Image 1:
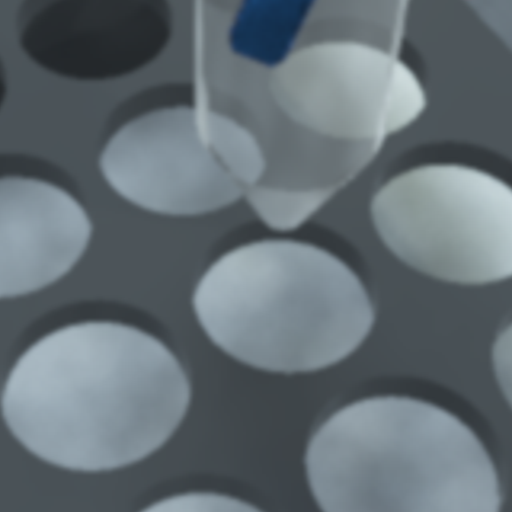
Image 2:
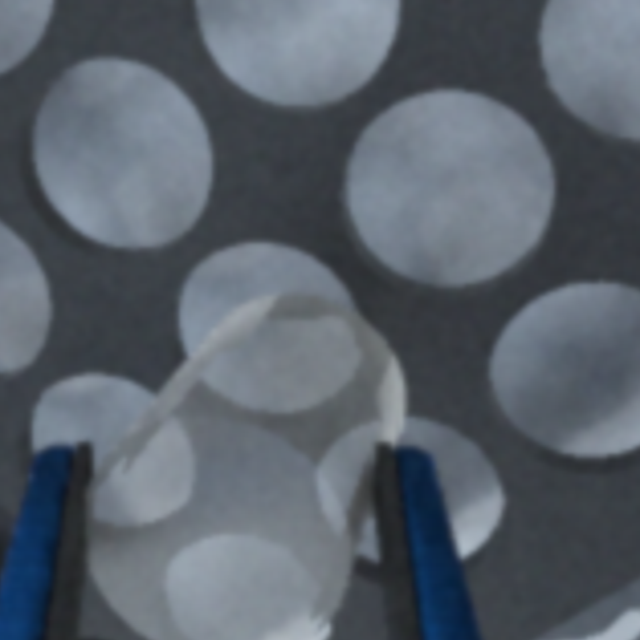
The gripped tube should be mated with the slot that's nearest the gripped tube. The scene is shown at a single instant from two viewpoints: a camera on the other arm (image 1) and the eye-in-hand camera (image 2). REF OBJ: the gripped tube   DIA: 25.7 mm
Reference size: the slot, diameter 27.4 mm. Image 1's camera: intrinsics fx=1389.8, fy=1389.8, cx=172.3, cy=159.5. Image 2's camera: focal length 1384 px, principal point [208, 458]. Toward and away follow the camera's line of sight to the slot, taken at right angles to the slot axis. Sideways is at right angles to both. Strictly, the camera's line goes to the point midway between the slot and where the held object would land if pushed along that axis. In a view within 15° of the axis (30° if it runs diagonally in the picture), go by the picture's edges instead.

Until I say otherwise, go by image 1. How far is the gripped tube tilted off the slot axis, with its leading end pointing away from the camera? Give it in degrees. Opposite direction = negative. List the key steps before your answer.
If it were straight, the gripped tube would be seen about 36° from end-on
It's seen about 35° from end-on
Its tail end leans 36 - 35 = 1° closer to the camera, so its leading end points farther from the camera
Answer: 1
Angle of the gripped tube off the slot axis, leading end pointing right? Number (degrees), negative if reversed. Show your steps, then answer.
Leading end at [282, 211]
30 mm back along its center line: [293, 83]
If it were straight, that would be at [296, 79]
The difference has a component of 2.8 px left
At about 7.54 px/mm, that's 2.8 / 7.54 = 0.4 mm
Its tail end leans asin(0.4 / 30) = 1° that way, so its leading end points right
Answer: 1
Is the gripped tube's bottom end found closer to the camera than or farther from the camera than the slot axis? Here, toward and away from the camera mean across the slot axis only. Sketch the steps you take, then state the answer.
Image 1: leading end at [282, 211], slot at [285, 291]
Image 2: leading end at [330, 339], slot at [263, 338]
Let g be the gap along the axis, d the offset away from image 1's camera, and s the offset to the right in image 1
s ≈ -1.7 mm
In image 1 it looks 11.8 mm out along the axis: 0.55 g + 0.84 d + 0.01 s = 11.8
In image 2 it looks -4.4 mm out along the axis: 0.36 g - 0.51 d + 0.78 s = -4.4
Solving: g = 5.9 mm, d = 10.2 mm
Answer: Farther
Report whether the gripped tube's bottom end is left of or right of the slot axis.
Left
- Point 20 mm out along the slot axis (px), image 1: [294, 212]
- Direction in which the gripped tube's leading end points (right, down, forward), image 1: [0.02, 0.60, 0.80]
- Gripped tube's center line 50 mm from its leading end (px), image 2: [245, 487]
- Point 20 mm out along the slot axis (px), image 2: [234, 387]
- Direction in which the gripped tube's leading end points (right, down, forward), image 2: [0.25, -0.38, 0.89]
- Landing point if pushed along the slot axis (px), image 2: [336, 326]
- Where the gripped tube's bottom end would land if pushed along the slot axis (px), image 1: [280, 234]
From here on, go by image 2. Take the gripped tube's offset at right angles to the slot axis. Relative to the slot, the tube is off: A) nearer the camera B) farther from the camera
A
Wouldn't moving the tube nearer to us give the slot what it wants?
No
